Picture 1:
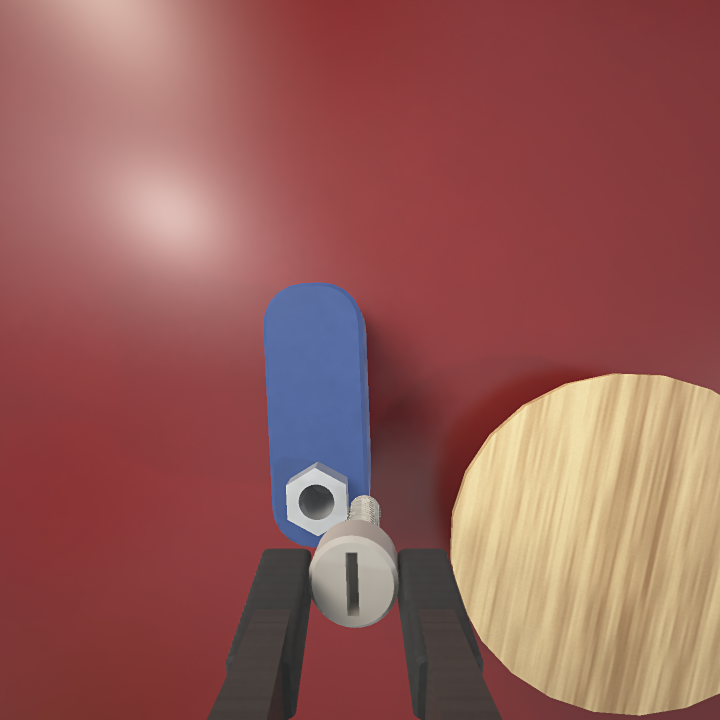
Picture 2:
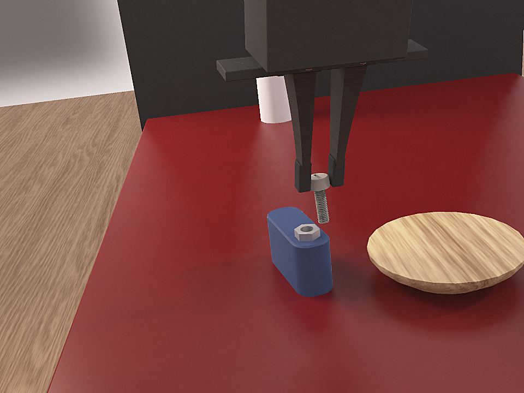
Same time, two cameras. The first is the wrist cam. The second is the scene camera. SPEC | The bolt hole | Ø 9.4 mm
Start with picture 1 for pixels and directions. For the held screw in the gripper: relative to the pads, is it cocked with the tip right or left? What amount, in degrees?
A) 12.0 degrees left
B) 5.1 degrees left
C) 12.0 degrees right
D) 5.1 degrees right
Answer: D

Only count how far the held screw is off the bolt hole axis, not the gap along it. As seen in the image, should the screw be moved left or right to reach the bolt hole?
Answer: Left

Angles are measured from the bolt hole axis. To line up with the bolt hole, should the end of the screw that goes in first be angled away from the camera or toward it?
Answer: toward

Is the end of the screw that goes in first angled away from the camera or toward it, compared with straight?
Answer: away

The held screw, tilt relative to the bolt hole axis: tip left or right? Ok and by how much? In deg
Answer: 2.6 degrees right

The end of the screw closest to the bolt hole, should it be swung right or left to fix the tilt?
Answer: It should be swung left.
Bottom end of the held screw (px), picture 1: (364, 510)
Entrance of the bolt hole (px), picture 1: (316, 502)
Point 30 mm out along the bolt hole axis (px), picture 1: (291, 568)
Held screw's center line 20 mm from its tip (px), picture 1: (358, 546)
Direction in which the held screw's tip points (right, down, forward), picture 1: [0.09, 0.01, 1.00]
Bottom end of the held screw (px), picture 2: (323, 221)
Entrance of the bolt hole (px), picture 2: (306, 229)
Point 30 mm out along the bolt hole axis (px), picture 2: (303, 189)
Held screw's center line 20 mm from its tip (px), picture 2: (320, 194)
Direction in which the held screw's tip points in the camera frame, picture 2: [0.16, 0.93, 0.33]
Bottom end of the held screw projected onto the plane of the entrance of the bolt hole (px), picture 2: (324, 225)
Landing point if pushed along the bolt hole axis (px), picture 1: (365, 505)

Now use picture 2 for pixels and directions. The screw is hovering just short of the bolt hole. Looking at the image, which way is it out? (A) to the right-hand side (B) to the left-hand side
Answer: A

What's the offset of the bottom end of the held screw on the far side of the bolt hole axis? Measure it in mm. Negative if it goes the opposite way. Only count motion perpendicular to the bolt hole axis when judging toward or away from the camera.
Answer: 3.6

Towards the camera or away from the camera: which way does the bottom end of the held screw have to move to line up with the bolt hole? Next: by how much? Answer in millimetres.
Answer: 3.6 mm towards
